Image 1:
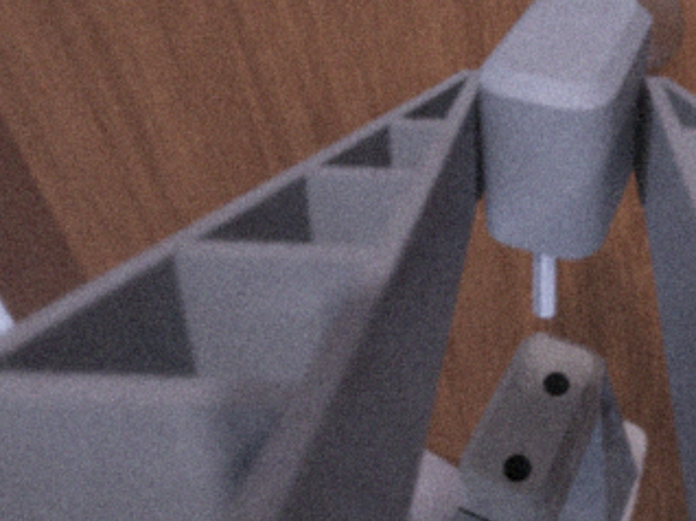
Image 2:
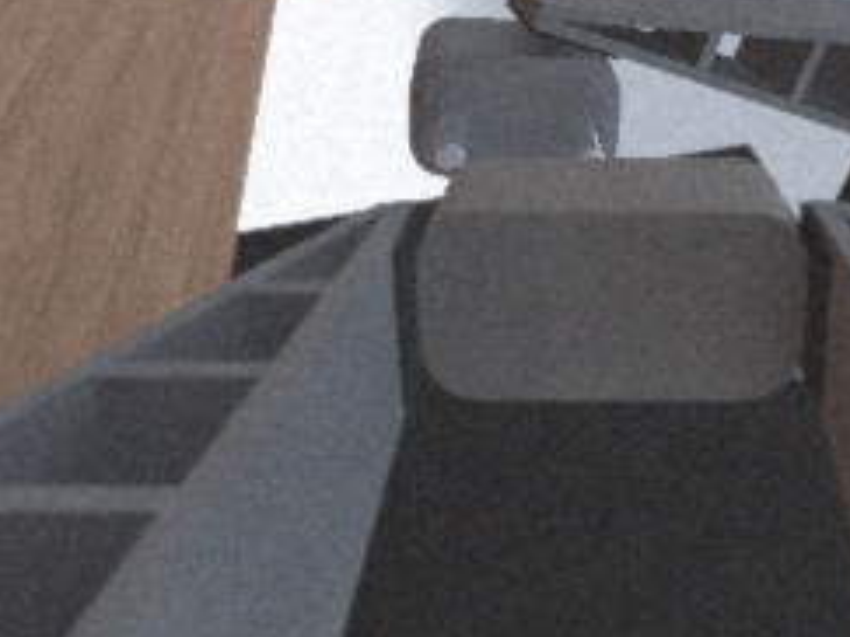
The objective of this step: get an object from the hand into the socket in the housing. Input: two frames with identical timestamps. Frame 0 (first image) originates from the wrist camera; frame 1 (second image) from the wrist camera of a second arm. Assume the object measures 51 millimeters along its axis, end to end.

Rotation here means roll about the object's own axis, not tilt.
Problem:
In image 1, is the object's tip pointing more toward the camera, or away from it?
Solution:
away
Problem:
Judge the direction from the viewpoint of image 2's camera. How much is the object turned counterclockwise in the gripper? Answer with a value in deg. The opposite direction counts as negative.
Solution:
17.4
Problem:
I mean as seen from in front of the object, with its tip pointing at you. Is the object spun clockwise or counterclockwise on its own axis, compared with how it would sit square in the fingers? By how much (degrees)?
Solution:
counterclockwise, 17.4 degrees
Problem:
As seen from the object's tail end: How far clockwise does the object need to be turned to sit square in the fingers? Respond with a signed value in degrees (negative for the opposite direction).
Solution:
-17.4
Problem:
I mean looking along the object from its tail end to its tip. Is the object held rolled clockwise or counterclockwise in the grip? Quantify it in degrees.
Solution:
clockwise, 17.4 degrees
